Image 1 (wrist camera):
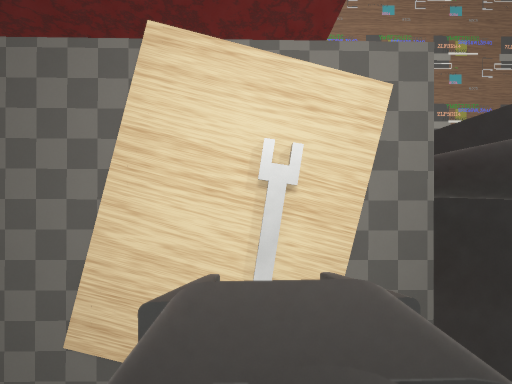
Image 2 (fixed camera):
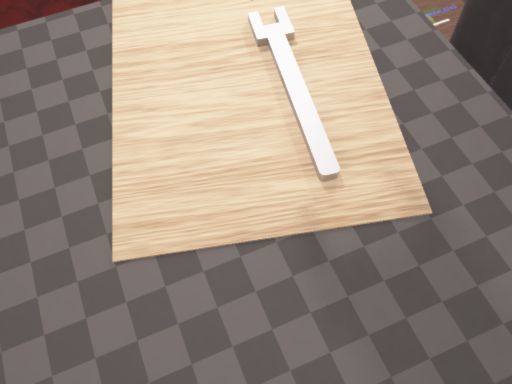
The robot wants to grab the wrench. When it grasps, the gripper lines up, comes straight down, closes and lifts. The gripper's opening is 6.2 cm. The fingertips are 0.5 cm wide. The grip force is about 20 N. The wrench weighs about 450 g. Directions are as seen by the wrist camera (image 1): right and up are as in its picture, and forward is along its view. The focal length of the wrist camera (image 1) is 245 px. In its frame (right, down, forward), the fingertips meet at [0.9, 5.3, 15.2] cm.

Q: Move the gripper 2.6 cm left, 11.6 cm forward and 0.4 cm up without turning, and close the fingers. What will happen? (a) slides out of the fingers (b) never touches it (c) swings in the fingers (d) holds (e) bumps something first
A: e
